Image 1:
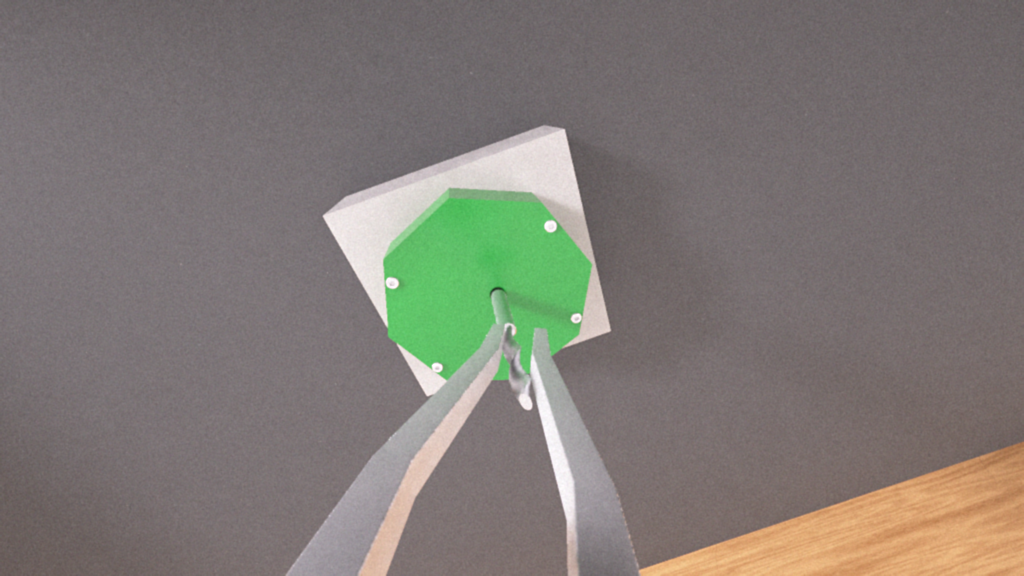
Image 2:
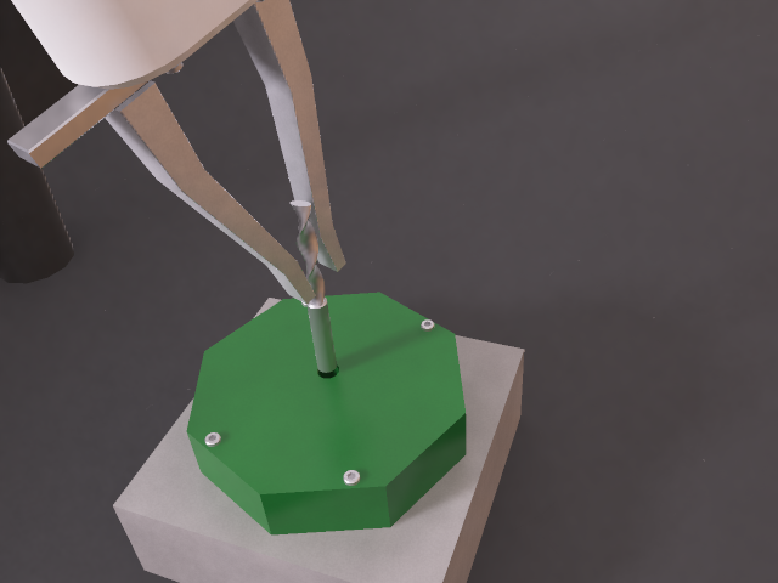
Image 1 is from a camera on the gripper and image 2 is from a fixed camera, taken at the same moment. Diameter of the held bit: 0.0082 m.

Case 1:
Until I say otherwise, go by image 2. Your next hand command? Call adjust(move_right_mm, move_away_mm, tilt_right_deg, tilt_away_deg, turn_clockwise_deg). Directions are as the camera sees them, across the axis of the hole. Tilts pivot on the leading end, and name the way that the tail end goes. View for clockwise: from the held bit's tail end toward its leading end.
adjust(0.0, -0.1, 0, 0, 0)
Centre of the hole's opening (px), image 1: x=498, y=294
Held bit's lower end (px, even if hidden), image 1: x=498, y=295
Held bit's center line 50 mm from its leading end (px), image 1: x=512, y=348
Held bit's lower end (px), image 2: x=327, y=367
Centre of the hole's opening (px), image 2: x=328, y=370
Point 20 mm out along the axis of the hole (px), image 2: x=322, y=335
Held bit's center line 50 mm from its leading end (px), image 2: x=312, y=274
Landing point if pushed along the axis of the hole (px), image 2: x=328, y=370
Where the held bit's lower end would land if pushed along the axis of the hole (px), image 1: x=498, y=294
